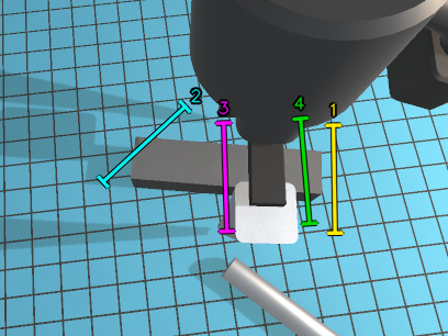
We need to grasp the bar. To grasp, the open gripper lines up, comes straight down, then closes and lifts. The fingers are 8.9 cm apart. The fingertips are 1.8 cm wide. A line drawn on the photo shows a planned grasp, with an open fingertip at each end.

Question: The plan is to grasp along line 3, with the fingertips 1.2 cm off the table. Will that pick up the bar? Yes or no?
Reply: Yes
